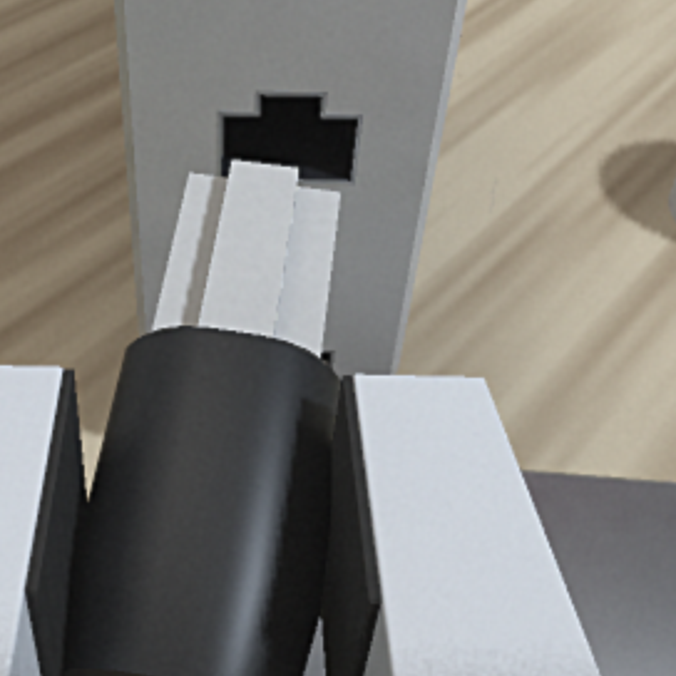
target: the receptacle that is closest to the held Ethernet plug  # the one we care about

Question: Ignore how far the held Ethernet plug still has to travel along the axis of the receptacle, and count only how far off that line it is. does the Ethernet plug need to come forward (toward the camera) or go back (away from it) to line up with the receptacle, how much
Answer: back, 3.9 mm
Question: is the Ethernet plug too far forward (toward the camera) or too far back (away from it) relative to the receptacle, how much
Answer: too far forward, 3.9 mm
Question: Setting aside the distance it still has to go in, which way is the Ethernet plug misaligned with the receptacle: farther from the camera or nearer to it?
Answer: Nearer
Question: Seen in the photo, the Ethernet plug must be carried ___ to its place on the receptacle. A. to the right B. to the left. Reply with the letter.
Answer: A
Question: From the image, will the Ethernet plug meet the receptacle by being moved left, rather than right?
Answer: No
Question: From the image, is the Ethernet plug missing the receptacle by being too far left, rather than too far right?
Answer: Yes
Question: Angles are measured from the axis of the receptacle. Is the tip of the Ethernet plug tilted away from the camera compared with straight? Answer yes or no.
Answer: no
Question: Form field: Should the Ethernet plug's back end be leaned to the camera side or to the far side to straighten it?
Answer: The back end should be leaned 13° to the camera side.
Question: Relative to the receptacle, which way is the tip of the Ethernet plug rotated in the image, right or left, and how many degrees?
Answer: Right, 8 degrees
